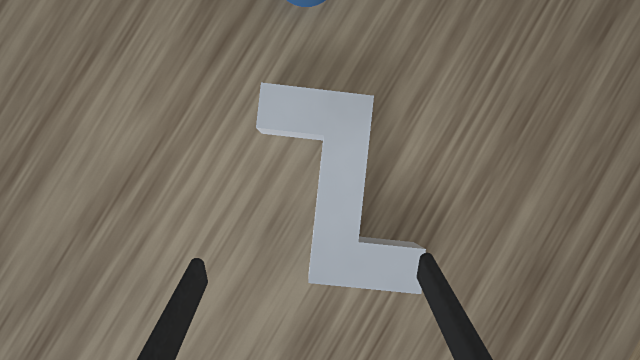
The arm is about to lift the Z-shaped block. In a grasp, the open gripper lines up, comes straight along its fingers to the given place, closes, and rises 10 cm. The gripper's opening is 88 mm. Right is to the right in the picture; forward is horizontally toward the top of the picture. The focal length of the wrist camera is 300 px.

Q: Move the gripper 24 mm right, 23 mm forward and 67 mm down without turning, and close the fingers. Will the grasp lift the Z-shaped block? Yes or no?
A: Yes
